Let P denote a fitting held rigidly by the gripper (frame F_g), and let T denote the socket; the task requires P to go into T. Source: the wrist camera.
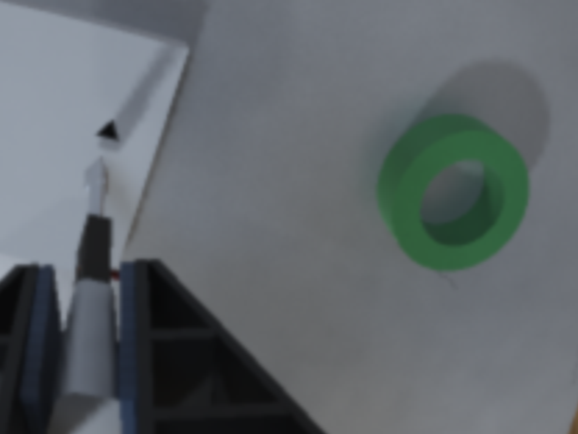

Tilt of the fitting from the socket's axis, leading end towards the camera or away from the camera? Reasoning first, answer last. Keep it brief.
Leading end at [98, 165]
50 mm back along its center line: [87, 353]
If it were straight, that would be at [88, 325]
The difference has a component of 29.4 px away from the camera
At about 6.29 px/mm, that's 29.4 / 6.29 = 4.7 mm
Its rear end leans asin(4.7 / 50) = 5° that way, so its leading end points towards the camera
So: towards
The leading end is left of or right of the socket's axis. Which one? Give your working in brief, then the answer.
Leading end at [98, 165], socket at [108, 131]
Gap along the axis ≈ 2.6 mm
Pushed straight in, it lands at [99, 159]
Its miss has a component of 8.2 px left
Scale that way ≈ 5.33 px/mm
Offset = 8.2 / 5.33 = 1.5 mm
So: left
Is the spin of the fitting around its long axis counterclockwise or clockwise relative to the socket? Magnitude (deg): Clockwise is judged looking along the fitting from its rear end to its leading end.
Unclear from this view: probably between 13 degrees clockwise and 16 degrees counterclockwise. A closer look or another angle would help.
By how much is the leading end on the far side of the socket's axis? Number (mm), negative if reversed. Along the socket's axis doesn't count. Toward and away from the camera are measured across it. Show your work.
Leading end at [98, 165], socket at [108, 131]
Gap along the axis ≈ 2.6 mm
Pushed straight in, it lands at [99, 159]
Its miss has a component of 28.7 px away from the camera
Scale that way ≈ 4.92 px/mm
Offset = 28.7 / 4.92 = 5.8 mm
So: +5.8
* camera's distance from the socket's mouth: 12.9 cm
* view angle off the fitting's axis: 28 degrees
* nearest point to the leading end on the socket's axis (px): [108, 136]
